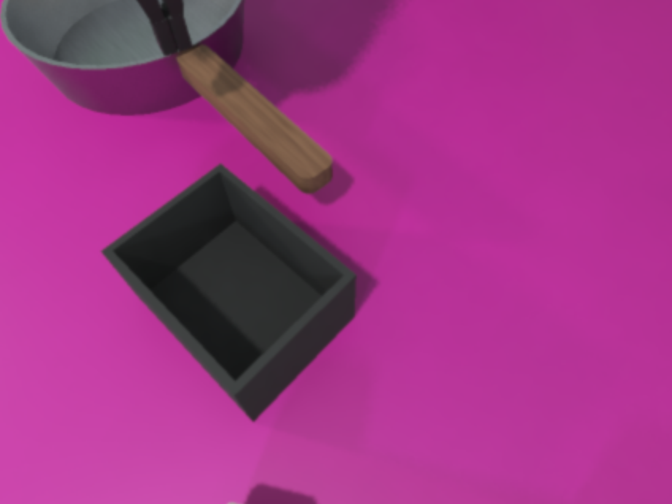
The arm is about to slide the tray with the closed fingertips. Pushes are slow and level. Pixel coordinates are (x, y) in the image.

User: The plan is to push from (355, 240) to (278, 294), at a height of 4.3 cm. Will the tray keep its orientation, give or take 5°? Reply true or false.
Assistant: false
